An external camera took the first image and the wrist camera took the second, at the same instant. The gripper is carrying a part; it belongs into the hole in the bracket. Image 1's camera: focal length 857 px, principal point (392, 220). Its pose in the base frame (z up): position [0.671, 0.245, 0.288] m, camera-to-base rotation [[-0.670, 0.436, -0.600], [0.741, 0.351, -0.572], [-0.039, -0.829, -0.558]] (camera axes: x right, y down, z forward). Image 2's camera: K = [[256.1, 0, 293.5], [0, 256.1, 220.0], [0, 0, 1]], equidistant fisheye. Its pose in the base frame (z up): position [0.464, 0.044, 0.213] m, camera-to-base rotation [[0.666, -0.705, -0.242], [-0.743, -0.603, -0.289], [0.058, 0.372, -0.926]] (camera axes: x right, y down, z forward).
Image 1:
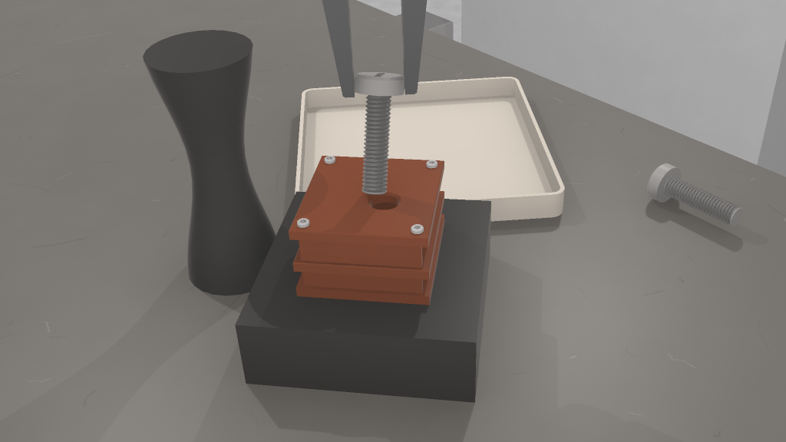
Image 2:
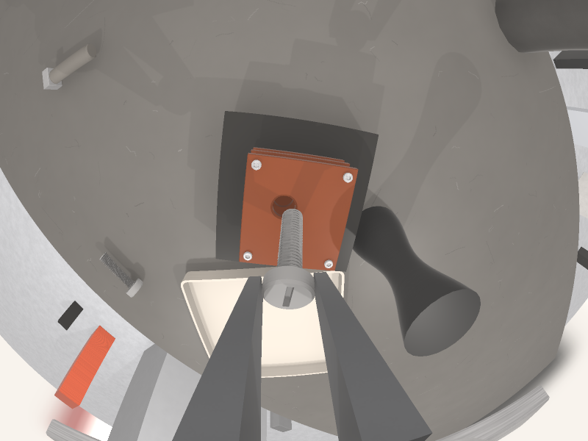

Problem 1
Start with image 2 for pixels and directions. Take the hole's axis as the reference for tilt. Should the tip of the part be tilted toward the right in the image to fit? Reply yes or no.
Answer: no
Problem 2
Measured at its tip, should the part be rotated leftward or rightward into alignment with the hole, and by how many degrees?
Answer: Leftward, 7°
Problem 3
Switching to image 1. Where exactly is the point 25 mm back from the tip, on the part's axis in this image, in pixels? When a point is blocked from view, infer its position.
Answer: (376, 138)
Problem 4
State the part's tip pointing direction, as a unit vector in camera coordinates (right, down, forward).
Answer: [-0.05, 0.96, 0.28]
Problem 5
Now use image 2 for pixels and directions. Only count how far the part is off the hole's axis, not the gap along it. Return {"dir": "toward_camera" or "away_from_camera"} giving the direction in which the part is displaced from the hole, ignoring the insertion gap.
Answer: {"dir": "away_from_camera"}
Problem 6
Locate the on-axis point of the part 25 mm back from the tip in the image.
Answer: (290, 247)
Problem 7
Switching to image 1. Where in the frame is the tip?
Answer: (374, 191)
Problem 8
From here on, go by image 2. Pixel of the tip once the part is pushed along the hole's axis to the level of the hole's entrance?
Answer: (292, 214)
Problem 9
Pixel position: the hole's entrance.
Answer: (284, 207)
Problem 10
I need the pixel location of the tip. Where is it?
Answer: (292, 216)
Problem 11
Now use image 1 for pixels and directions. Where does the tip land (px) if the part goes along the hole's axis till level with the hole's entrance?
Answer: (374, 195)
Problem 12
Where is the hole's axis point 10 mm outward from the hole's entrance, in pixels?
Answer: (383, 182)
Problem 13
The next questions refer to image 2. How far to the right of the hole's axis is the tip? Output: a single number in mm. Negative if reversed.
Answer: 4
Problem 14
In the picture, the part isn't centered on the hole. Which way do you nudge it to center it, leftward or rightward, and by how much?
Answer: Leftward, 4 mm
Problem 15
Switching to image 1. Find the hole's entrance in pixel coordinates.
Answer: (384, 200)
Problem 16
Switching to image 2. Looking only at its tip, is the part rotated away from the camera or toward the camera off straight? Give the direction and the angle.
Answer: Toward the camera, 17°
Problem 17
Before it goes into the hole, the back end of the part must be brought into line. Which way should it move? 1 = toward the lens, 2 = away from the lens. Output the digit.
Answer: 1
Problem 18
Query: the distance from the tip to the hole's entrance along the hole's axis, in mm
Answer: 2
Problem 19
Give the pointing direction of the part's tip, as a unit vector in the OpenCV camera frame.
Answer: [0.03, -0.64, 0.77]
